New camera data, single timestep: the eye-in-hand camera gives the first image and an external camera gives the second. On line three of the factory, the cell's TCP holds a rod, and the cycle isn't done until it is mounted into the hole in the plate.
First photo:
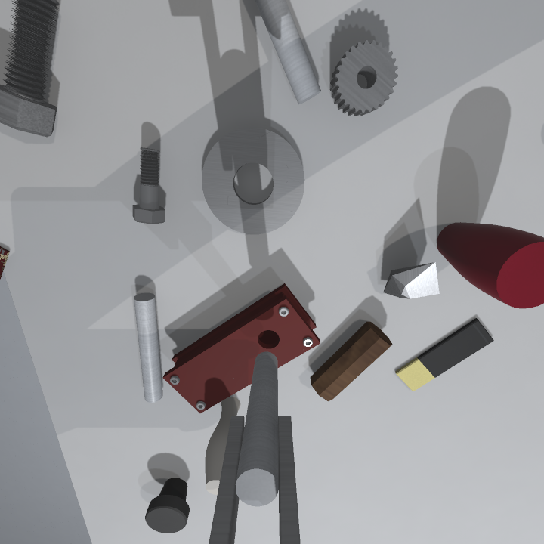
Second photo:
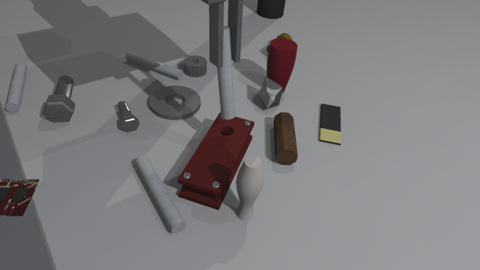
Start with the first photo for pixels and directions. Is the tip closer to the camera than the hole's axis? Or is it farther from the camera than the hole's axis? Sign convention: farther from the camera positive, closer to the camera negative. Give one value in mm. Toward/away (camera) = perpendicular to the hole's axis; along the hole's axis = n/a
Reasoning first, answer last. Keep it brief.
The first photo: tip at [266, 362], hole at [268, 339]
The second photo: tip at [228, 116], hole at [226, 131]
Let g be the gap along the axis, d the offset away from the first photo's camera, and s the offset to the right in the first photo
s ≈ -0.9 mm
In the first photo it looks 12.0 mm out along the axis: 0.55 g + 0.84 d = 12.0
In the second photo it looks 13.3 mm out along the axis: 0.75 g - 0.54 d + 0.38 s = 13.3
Solving: g = 19.4 mm, d = 1.6 mm
=> 1.6
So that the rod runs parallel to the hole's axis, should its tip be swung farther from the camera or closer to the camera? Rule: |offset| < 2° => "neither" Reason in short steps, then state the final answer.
Tip at [266, 362]
50 mm back along its center line: [261, 422]
If it were straight, that would be at [263, 444]
The difference has a component of 19.6 px closer to the camera
At about 1.96 px/mm, that's 19.6 / 1.96 = 10.0 mm
Its tail end leans asin(10.0 / 50) = 12° that way, so its tip points farther from the camera
=> Closer
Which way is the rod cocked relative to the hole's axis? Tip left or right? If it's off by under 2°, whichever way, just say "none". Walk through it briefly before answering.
Tip at [266, 362]
50 mm back along its center line: [261, 422]
If it were straight, that would be at [263, 444]
The difference has a component of 2.3 px left
At about 2.64 px/mm, that's 2.3 / 2.64 = 0.9 mm
Its tail end leans asin(0.9 / 50) = 1° that way, so its tip points right
=> none
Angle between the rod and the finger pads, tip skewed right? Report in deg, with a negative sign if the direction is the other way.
1
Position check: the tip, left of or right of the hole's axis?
Left
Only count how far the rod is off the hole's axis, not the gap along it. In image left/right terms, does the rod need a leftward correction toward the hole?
No
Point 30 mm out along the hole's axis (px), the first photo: [267, 373]
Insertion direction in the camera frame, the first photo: [0.00, -0.36, 0.93]
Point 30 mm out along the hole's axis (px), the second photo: [228, 105]
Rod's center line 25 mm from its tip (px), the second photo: [226, 90]
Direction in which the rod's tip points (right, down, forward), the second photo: [0.05, 0.84, 0.54]
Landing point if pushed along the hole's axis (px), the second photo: [226, 132]
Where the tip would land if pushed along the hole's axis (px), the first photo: [267, 341]
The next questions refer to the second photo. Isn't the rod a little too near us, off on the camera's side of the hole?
Yes
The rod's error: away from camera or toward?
Toward the camera.
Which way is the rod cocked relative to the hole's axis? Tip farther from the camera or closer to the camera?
Closer
